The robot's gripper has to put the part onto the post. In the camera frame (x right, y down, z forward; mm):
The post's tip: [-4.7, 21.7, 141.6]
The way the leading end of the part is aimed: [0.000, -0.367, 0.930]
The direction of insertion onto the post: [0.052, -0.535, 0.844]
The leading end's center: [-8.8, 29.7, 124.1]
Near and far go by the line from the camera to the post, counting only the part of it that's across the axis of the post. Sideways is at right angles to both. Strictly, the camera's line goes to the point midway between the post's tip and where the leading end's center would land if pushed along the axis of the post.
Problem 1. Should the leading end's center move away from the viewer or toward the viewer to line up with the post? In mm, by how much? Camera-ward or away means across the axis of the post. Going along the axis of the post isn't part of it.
Away, 2.2 mm
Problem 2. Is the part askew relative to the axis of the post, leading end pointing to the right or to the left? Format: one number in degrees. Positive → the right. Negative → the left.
-2
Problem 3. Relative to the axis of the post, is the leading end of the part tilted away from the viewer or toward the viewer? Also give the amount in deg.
Away, 11 degrees
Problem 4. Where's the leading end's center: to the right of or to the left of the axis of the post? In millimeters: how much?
Left, 3.4 mm
